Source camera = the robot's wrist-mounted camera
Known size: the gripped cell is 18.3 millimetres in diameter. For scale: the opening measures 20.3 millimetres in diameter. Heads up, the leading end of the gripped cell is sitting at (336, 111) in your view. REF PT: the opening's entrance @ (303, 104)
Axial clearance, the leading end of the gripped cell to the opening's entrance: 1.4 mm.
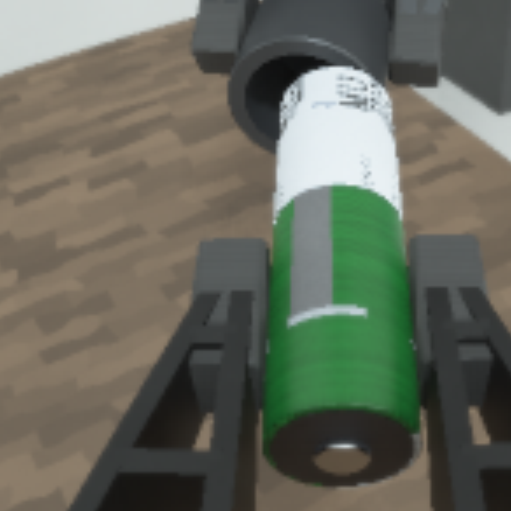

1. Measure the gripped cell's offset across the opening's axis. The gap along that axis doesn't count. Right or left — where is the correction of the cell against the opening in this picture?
Left

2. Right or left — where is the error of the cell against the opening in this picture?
Right

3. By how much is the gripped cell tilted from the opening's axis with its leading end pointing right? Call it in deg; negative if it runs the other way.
-8

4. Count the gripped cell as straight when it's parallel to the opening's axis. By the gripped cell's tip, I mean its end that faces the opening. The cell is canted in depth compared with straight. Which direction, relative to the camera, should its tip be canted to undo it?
Toward the camera

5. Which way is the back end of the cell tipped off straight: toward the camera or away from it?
The back end is tipped toward the camera.
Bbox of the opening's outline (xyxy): [244, 54, 362, 150]
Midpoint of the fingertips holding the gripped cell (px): (338, 262)
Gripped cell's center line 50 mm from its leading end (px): (340, 348)
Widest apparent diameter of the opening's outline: 120 px
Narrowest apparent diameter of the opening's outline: 94 px
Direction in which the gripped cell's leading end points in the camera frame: [-0.02, -0.72, 0.70]
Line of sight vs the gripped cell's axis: 35°
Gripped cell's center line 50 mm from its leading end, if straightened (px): (280, 352)
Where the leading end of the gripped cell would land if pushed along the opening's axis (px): (337, 106)
